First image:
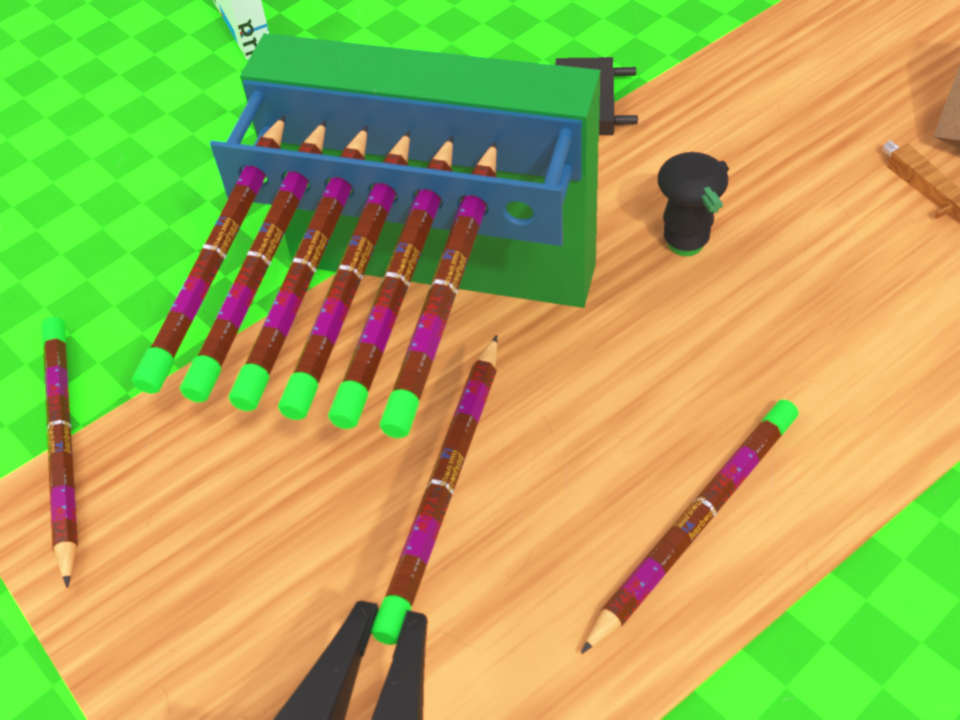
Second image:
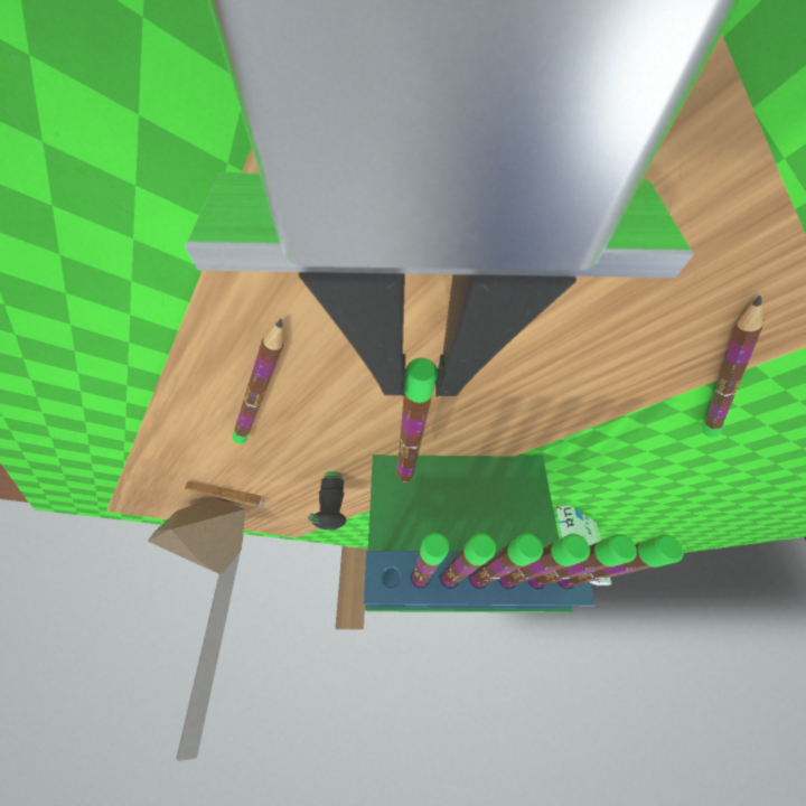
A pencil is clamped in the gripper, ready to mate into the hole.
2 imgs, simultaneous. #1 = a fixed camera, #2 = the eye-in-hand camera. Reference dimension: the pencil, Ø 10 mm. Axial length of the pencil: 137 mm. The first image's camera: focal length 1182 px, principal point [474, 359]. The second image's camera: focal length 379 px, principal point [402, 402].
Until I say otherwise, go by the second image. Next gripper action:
Tilt the pencil's rear end 5° toward the top of the picture, pivoting on its leading end. Shift the pencil 7.5 mm to the left and 53.6 mm toward the bottom of the picture. Then slide it straight in.
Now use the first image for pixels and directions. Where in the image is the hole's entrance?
[518, 213]
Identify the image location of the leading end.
[496, 335]
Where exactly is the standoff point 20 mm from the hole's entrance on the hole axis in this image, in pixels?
[505, 252]
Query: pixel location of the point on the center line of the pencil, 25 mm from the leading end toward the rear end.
[479, 382]
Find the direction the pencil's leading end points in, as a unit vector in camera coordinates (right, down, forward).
[0.28, -0.72, 0.63]
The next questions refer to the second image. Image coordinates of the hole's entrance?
[391, 577]
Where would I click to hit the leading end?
[404, 481]
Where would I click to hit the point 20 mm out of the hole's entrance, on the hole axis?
[390, 572]
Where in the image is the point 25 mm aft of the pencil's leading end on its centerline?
[405, 470]
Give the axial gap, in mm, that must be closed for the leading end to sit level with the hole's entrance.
16.5 mm
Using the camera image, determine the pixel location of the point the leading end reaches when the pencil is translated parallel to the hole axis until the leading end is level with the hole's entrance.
[403, 489]
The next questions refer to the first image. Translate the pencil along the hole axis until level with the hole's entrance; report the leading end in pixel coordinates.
[506, 304]
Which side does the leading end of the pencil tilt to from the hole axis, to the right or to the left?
Right
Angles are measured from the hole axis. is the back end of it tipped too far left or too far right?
left
